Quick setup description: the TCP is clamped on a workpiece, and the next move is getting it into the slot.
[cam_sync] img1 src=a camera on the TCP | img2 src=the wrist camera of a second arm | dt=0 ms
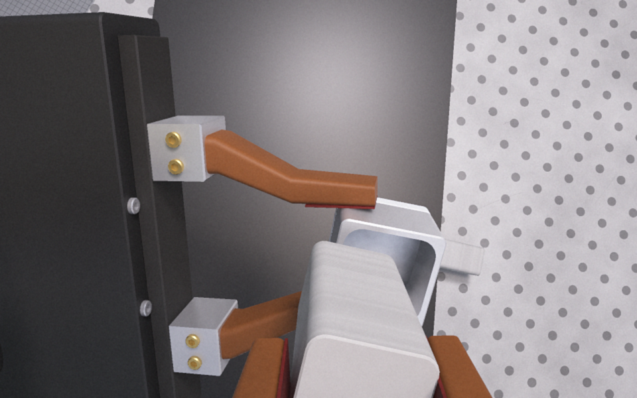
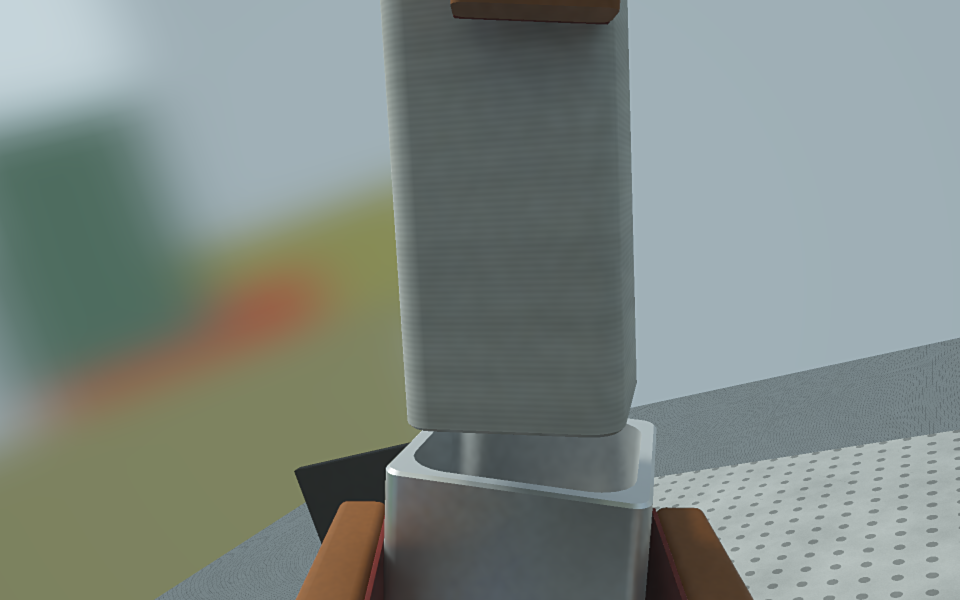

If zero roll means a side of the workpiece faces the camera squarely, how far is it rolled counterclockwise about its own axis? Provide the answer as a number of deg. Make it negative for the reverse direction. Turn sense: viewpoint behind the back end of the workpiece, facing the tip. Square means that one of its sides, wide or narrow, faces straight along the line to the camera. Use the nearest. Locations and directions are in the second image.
-12.2
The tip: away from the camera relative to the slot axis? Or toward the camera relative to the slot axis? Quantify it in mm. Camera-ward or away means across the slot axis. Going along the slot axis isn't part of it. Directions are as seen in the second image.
10.8 mm toward
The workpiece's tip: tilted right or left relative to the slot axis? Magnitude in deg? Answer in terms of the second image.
5.4 degrees right
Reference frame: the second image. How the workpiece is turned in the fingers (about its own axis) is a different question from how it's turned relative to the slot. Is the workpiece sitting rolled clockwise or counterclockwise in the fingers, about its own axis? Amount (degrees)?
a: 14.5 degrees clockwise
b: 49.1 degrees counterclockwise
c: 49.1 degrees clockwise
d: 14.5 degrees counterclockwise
a
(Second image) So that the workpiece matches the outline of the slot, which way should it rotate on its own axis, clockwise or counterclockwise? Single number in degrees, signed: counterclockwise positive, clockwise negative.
1.5
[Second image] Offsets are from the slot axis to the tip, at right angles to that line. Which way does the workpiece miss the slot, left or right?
left
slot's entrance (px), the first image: (382, 277)
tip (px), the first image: (346, 286)
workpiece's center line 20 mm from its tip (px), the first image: (350, 319)
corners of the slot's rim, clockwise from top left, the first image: (347, 225), (440, 243), (416, 325), (328, 308)
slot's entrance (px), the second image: (534, 442)
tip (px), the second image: (529, 402)
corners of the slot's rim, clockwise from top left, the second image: (461, 402), (643, 423), (635, 498), (401, 466)
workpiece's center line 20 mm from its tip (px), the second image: (521, 223)
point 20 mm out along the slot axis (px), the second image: (542, 286)
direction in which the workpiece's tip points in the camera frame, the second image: [0.05, 0.99, 0.13]
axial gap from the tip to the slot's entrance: 8.4 mm
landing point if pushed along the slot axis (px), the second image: (525, 474)
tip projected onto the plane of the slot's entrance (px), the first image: (345, 272)
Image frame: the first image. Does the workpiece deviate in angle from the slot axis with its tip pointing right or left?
left
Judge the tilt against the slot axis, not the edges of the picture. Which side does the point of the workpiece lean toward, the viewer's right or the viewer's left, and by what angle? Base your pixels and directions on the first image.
The viewer's left, 1.5°
